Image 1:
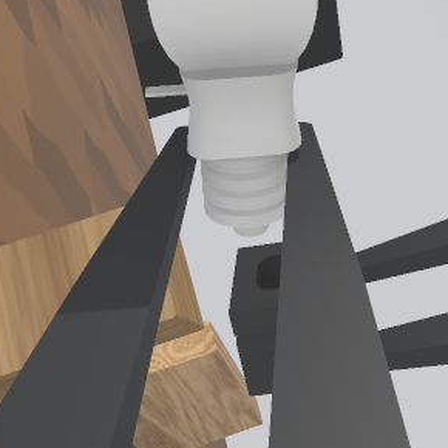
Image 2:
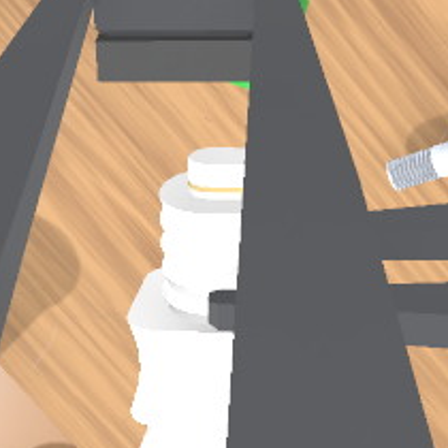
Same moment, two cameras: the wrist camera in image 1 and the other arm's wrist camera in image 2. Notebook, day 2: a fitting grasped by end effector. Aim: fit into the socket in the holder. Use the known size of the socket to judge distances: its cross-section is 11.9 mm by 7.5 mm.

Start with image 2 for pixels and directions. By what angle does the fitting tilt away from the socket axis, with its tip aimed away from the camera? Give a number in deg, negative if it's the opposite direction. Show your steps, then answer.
Tip at (225, 155)
30 mm back along its center line: (230, 340)
If it were straight, that would be at (229, 326)
The difference has a component of 16.3 px nearer to the camera
At about 4.08 px/mm, that's 16.3 / 4.08 = 4.0 mm
Its tail end leans asin(4.0 / 30) = 8° that way, so its tip points further from the camera
Answer: 8

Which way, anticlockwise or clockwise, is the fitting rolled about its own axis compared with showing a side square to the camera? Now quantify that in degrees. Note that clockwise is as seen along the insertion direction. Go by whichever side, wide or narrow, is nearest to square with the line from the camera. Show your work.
Across its tip, its midline runs from (190, 155) to (261, 156)
Square to the camera, that would run from (189, 157) to (261, 154)
So it's rolled about 10° anticlockwise
Answer: Anticlockwise, 10°

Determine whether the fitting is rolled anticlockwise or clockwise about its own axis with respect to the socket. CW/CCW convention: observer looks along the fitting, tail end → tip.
Anticlockwise

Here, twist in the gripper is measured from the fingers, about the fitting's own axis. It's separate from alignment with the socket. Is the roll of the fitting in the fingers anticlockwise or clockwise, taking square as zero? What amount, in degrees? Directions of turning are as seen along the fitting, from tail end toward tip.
Anticlockwise, 6°

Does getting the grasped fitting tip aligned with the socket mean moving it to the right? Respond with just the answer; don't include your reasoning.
No

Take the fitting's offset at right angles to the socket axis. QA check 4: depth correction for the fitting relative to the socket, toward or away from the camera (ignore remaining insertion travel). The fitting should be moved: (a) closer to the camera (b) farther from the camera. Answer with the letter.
a

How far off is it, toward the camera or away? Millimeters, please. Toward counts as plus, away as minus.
-0.8 mm

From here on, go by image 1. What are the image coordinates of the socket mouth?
(273, 272)

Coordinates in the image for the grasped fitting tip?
(250, 221)

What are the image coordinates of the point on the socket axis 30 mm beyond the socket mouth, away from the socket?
(246, 148)

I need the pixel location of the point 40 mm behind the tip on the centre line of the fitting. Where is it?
(236, 35)

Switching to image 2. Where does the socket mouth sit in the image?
(183, 56)

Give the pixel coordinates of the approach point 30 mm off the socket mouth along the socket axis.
(188, 236)

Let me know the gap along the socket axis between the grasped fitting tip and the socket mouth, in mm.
16.9 mm

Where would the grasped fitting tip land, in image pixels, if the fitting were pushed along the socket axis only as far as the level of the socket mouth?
(223, 52)

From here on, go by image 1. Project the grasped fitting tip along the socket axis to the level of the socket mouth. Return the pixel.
(266, 289)

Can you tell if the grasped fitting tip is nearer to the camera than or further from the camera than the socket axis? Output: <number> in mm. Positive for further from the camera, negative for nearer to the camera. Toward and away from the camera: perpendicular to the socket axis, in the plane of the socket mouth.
-5.4
